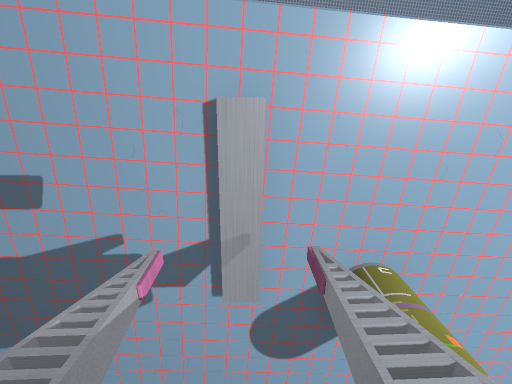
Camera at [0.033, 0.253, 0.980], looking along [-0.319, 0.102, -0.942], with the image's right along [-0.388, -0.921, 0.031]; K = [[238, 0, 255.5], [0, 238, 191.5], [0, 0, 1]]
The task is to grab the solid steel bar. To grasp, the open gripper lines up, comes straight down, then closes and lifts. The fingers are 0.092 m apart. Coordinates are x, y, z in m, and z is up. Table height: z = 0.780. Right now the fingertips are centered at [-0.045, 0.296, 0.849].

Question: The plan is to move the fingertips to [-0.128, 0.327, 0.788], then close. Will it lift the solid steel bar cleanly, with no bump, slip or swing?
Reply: No

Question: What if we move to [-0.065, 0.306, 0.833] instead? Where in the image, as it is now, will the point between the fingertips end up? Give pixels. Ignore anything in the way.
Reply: [235, 267]

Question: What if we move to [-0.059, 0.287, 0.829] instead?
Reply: [255, 250]
